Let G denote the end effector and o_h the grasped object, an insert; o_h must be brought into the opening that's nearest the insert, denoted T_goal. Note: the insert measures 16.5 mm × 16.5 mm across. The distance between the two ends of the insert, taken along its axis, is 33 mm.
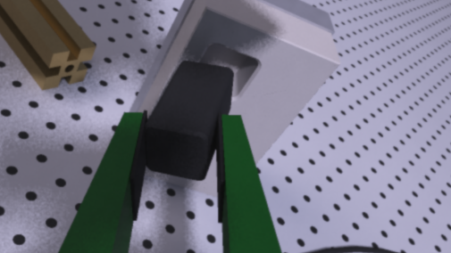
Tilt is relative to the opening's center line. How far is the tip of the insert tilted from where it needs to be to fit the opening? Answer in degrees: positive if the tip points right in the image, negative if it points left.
+14°
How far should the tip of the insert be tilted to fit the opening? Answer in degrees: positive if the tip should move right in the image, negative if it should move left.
-14°
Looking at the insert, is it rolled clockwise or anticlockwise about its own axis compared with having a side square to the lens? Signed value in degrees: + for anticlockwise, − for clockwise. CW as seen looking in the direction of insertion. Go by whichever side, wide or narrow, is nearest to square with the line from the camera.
18
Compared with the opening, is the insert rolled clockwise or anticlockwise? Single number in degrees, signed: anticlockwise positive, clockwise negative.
24
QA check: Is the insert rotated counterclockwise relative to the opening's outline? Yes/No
Yes
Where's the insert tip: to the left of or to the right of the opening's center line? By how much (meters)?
left, 0.0055 m
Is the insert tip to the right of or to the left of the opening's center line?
left
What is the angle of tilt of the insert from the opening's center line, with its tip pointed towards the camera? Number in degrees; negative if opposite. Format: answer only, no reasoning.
-6
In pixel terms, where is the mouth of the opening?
(224, 73)
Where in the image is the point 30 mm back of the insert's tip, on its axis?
(178, 147)
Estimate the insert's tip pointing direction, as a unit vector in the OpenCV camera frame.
[0.26, -0.60, 0.76]
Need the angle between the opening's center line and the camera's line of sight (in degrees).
38°
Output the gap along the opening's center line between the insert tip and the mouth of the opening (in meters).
0.0063 m
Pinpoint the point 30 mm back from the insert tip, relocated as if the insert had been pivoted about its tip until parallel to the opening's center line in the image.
(205, 158)
